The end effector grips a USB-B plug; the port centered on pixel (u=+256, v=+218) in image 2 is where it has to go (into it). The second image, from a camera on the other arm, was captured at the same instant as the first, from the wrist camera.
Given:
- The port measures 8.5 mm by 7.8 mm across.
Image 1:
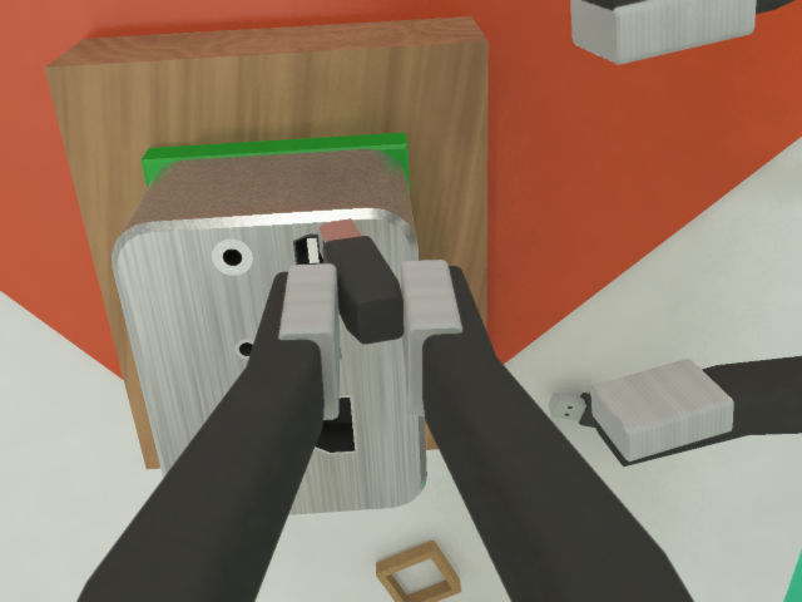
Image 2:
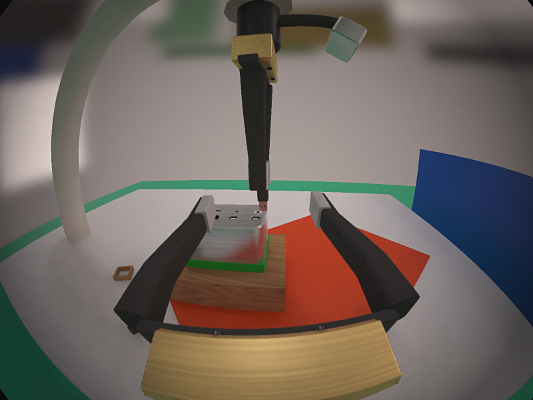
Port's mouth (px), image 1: [312, 252]
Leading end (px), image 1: [335, 237]
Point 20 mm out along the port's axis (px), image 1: [308, 293]
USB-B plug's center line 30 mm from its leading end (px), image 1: [370, 301]
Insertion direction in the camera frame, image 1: [-0.05, -0.49, 0.87]
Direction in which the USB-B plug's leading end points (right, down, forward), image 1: [-0.28, -0.46, 0.84]
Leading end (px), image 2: [263, 209]
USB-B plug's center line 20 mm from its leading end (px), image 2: [262, 192]
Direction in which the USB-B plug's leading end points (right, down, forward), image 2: [0.03, 0.85, 0.53]
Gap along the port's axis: 13.1 mm
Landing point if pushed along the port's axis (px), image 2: [264, 220]
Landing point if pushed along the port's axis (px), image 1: [336, 213]

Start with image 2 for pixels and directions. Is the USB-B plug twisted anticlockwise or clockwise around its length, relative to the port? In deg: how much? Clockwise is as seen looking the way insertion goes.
Clockwise, 2°

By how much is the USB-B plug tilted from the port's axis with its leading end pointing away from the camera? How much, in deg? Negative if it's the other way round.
13

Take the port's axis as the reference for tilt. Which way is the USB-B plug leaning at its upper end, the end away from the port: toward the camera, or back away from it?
Toward the camera

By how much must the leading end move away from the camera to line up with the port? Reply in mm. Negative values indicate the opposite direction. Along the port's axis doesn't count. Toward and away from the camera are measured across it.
7.4

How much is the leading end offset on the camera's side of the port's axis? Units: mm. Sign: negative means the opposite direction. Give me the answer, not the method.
7.4

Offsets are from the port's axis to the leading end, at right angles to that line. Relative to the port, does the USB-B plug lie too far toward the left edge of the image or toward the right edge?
It lies too far toward the right edge.

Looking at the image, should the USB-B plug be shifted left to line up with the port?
Yes

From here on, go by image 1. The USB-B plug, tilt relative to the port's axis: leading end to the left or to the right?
Left

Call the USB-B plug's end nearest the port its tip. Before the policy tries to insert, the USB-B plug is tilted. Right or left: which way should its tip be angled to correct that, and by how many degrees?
Right, 13 degrees
